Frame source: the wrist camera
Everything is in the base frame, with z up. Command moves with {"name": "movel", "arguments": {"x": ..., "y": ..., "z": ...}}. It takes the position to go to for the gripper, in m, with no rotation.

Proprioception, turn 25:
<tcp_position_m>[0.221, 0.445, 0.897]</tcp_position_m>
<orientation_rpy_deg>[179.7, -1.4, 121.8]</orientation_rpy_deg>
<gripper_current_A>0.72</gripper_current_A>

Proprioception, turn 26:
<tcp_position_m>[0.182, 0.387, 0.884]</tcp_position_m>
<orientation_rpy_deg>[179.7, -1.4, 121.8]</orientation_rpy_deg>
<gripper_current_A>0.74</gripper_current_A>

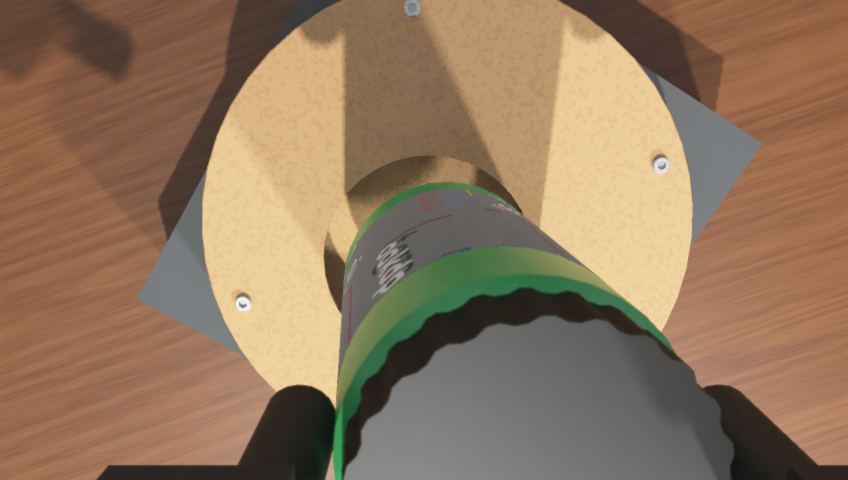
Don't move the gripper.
{"name": "movel", "arguments": {"x": 0.182, "y": 0.387, "z": 0.884}}
